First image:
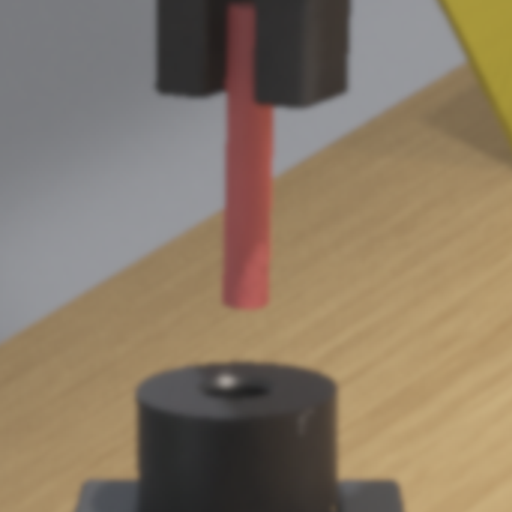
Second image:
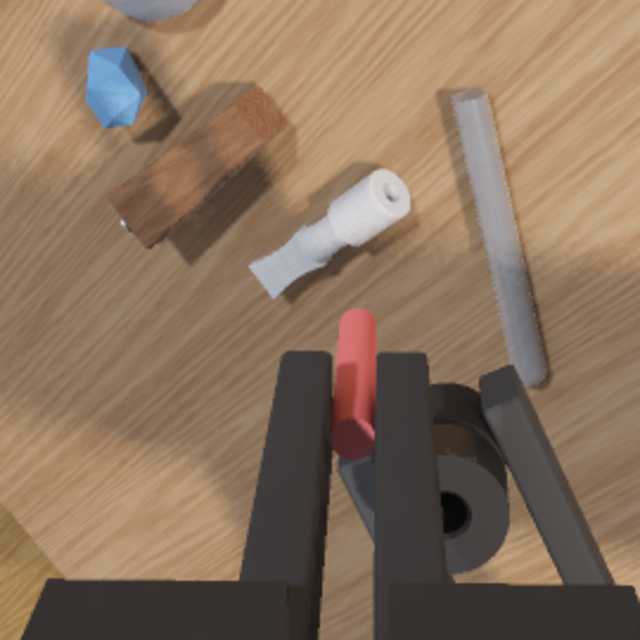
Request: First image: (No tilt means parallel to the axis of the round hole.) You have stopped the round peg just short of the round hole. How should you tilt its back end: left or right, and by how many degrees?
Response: Left, 2.1°

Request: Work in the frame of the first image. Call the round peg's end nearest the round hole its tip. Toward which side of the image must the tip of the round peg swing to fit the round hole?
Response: Right

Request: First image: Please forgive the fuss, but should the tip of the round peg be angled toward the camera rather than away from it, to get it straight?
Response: Yes

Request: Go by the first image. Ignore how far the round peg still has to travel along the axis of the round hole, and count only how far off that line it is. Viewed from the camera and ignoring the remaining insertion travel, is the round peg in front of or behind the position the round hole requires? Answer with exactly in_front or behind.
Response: behind

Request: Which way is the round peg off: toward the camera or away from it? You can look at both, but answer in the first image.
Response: Away from the camera, 26 mm.

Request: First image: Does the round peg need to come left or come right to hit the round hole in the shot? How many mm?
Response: Left, 1 mm

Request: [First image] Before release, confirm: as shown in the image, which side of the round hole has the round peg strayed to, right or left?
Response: Right
